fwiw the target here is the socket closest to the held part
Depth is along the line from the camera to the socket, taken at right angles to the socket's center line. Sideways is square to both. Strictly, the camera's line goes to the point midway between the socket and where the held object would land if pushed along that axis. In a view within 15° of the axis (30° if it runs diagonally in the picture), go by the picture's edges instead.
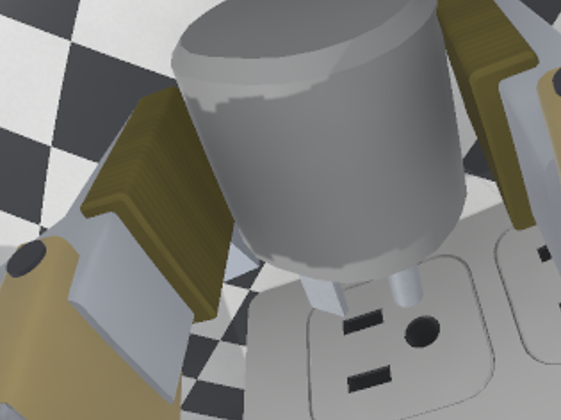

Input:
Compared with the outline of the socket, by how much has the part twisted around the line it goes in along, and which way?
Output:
Clockwise, 31.7°.
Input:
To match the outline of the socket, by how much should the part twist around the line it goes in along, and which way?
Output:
Anticlockwise, 31.7°.
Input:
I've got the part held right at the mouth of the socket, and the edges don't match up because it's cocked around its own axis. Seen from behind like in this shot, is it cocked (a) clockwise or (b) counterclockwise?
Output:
a
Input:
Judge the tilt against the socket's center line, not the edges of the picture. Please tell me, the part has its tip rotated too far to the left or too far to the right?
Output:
Too far to the left.
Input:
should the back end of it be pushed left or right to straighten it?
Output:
left
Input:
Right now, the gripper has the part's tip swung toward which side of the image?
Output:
Left
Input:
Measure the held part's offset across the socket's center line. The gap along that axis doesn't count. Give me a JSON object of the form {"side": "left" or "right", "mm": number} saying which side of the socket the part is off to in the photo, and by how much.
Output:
{"side": "right", "mm": 4}
